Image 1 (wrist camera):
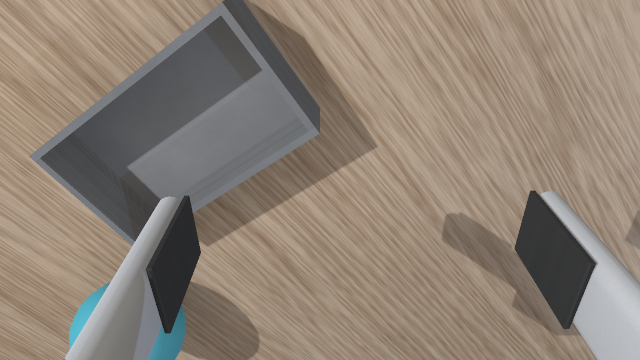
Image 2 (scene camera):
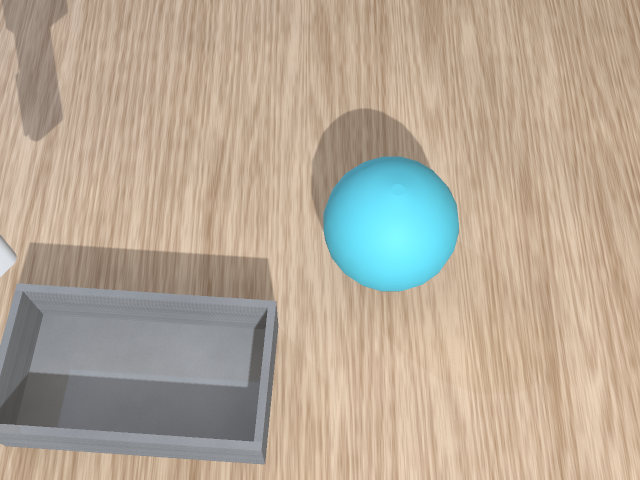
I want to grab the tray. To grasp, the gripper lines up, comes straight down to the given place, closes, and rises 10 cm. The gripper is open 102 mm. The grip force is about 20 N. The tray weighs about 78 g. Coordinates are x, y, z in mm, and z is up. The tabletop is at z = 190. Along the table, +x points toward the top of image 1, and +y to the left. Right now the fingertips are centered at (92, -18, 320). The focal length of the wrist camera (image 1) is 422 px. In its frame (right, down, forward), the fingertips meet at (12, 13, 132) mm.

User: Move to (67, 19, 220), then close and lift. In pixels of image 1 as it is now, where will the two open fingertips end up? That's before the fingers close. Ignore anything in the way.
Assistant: (182, 154) and (367, 151)

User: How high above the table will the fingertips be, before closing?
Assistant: 30 mm

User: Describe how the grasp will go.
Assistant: It's held firmly, and lifts cleanly.

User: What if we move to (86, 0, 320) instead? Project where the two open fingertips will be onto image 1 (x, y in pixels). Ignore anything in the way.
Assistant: (141, 239) and (459, 235)

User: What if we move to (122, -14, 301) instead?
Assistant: (184, 113) and (506, 108)

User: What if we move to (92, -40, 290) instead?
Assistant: (274, 178) and (548, 174)

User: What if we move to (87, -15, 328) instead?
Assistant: (180, 255) and (518, 250)

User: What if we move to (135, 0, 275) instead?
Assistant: (159, 52) and (448, 46)

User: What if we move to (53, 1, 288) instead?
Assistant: (182, 254) and (422, 251)

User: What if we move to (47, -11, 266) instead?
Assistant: (224, 233) and (438, 230)
